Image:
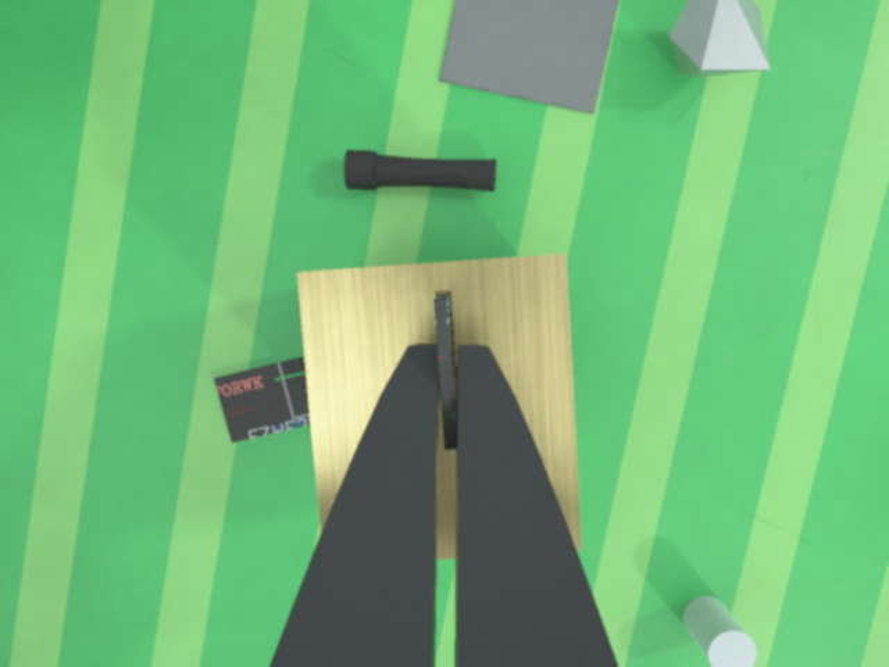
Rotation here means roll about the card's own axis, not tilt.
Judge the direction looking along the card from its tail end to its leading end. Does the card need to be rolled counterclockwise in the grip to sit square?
no
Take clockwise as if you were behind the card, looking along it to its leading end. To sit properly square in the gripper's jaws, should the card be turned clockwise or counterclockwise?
clockwise
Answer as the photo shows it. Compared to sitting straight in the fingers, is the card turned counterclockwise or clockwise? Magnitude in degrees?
counterclockwise, 5°
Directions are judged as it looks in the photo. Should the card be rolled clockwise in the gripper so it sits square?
yes
